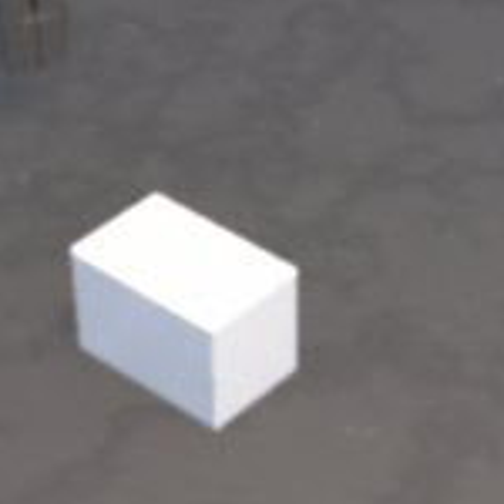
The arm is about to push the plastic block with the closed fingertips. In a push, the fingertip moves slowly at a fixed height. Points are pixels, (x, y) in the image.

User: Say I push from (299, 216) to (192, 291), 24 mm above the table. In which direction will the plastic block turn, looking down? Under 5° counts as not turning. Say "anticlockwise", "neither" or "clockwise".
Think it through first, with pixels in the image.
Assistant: In the image, it goes mostly left.
The center of mass is at (185, 309). Projected to the push's height, it's at (184, 296).
The push's line passes through the center of mass.
Pushing left, through the center of mass, slides it with almost no turn.
Answer: neither
